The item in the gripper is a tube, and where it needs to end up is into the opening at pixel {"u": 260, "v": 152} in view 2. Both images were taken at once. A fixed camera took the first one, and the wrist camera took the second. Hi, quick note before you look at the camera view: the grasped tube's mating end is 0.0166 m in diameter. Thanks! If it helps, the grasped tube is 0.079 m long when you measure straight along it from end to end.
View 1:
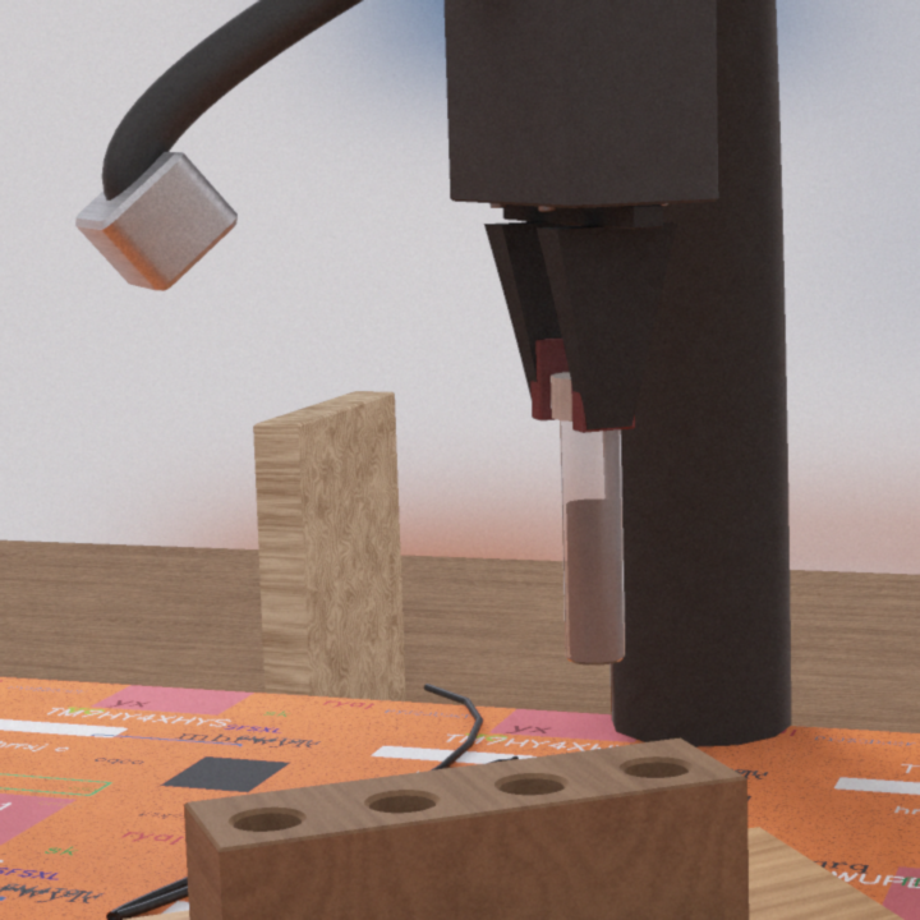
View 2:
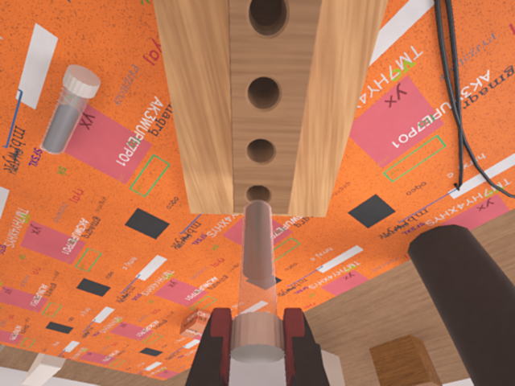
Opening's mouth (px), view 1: (531,783)
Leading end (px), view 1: (595,658)
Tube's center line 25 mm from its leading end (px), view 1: (593,570)
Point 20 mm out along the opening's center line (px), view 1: (529,714)
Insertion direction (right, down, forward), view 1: [0.03, 0.99, 0.15]
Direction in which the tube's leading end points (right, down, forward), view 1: [0.03, 0.99, 0.15]
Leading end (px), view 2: (257,208)
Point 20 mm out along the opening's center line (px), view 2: (260,169)
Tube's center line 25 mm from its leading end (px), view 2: (257,241)
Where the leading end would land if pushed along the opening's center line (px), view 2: (257,176)
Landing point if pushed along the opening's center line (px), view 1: (597,776)
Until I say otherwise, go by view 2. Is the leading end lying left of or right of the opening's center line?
Left
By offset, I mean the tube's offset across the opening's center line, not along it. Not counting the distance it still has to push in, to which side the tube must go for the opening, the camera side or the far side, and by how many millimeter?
To the camera side, 19.4 mm.
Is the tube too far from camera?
Yes
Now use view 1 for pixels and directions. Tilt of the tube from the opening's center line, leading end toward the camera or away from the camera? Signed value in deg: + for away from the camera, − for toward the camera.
0
